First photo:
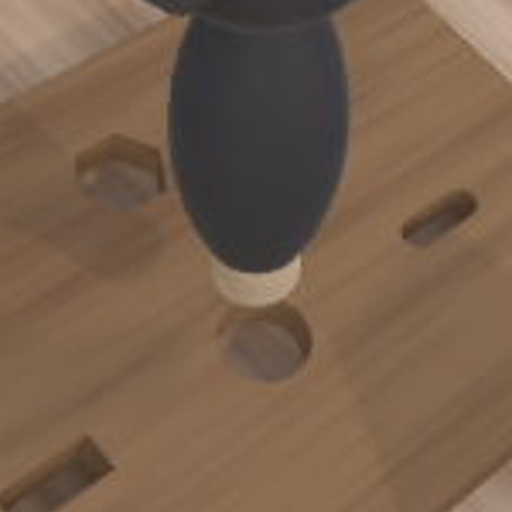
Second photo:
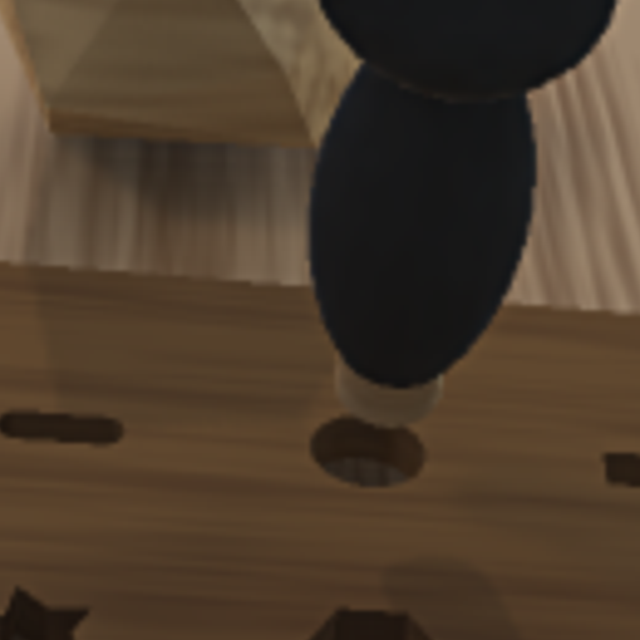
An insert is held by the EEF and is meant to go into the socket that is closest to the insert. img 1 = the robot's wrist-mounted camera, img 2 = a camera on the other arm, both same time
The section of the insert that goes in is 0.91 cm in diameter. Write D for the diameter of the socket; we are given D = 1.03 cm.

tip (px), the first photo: (255, 273)
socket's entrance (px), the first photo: (264, 338)
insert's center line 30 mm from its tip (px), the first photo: (260, 54)
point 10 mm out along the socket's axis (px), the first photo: (278, 285)
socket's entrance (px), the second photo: (368, 450)
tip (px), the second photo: (386, 388)
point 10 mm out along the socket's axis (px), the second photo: (381, 358)
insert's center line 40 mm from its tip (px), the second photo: (454, 25)
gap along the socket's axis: 9.0 mm
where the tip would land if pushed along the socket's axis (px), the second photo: (374, 472)
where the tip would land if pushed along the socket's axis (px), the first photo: (243, 320)

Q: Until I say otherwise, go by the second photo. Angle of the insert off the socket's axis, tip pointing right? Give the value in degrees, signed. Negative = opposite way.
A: -2

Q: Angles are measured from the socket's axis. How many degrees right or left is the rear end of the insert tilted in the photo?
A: 2° right.

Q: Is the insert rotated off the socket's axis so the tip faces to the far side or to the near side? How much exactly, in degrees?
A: far side, 11 deg

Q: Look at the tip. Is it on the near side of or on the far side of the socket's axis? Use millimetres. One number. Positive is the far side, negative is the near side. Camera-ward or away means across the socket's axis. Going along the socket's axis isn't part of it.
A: -2.9

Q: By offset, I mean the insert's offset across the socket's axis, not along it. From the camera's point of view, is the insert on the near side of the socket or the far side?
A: The near side.

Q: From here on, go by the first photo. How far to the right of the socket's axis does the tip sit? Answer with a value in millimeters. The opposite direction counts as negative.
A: -2.7

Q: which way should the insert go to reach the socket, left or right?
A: right
